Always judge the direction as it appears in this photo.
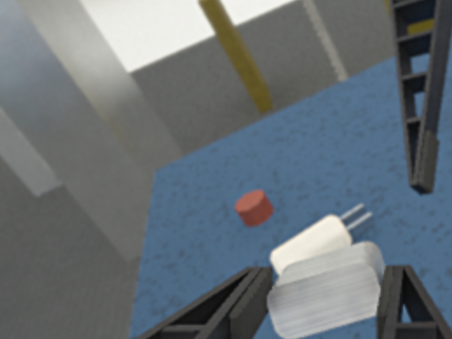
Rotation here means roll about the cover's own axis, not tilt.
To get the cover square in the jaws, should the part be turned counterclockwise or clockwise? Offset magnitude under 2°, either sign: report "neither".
clockwise

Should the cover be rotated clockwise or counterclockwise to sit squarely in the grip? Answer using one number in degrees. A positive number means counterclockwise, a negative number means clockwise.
-16.0

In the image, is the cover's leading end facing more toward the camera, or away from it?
away
